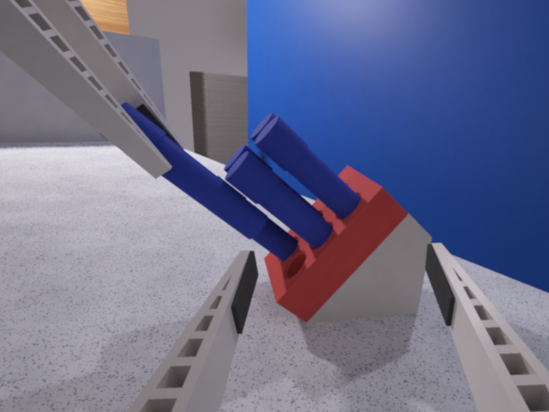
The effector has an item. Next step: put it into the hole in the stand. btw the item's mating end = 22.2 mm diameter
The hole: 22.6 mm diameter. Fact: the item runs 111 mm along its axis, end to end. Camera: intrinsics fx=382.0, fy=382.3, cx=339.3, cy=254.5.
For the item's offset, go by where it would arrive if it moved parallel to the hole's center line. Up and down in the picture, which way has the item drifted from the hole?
Up
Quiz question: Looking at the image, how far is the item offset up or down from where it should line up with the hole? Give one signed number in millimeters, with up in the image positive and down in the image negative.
+5.7 mm
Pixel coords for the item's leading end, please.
[257, 227]
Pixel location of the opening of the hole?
[294, 264]
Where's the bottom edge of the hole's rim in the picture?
[286, 275]
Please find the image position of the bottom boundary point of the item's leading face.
[248, 239]
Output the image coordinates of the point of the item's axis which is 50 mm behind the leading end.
[199, 183]
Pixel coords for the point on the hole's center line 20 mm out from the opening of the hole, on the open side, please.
[275, 250]
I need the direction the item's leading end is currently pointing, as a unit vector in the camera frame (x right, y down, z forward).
[0.68, 0.56, 0.48]
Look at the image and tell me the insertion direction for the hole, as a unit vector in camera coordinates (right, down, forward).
[0.68, 0.56, 0.48]
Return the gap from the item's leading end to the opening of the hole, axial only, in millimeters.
41.4 mm
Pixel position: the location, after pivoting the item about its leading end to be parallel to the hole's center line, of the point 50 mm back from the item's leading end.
[199, 183]
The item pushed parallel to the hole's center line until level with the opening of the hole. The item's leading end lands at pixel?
[298, 258]
